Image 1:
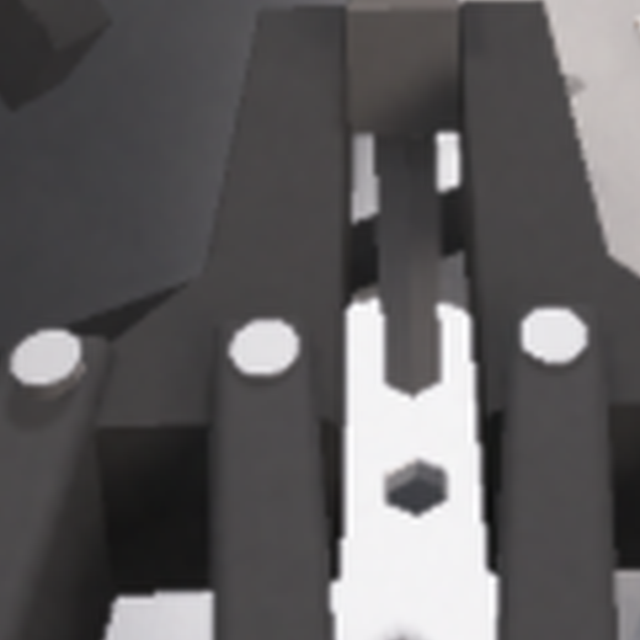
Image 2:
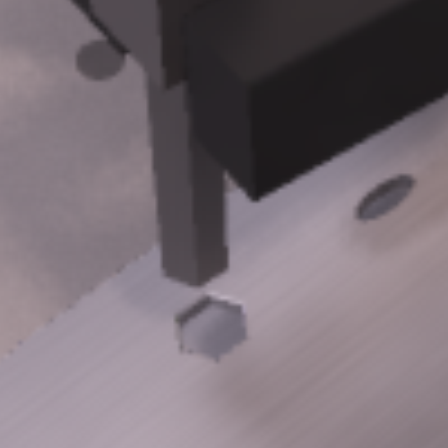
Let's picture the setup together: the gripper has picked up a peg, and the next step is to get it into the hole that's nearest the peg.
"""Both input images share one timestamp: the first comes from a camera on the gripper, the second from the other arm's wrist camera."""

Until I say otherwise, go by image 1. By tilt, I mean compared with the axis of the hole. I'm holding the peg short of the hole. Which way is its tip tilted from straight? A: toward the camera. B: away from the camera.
B
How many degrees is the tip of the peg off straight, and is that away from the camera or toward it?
7°, away from the camera
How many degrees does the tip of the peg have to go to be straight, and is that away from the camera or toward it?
7°, toward the camera
